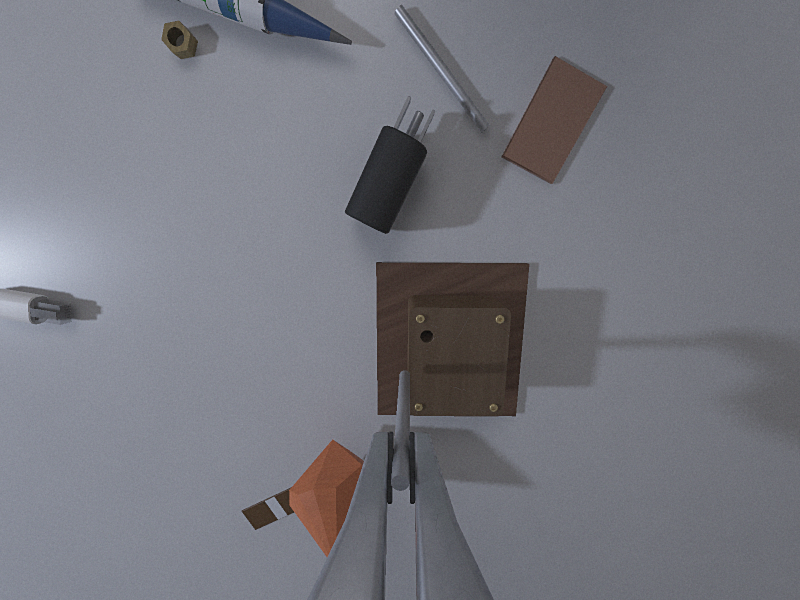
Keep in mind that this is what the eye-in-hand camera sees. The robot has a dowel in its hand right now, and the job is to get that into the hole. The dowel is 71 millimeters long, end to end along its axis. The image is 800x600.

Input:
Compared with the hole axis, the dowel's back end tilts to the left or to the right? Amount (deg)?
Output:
Left, 2 degrees
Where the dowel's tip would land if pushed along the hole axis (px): [404, 369]
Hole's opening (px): [427, 336]
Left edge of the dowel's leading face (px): [399, 375]
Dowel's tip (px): [404, 375]
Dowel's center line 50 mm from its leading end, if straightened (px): [406, 438]

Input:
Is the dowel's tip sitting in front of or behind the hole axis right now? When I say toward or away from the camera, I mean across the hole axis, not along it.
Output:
Behind

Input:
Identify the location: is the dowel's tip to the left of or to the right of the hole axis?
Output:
Left
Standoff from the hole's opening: 7 mm
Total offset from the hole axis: 21 mm
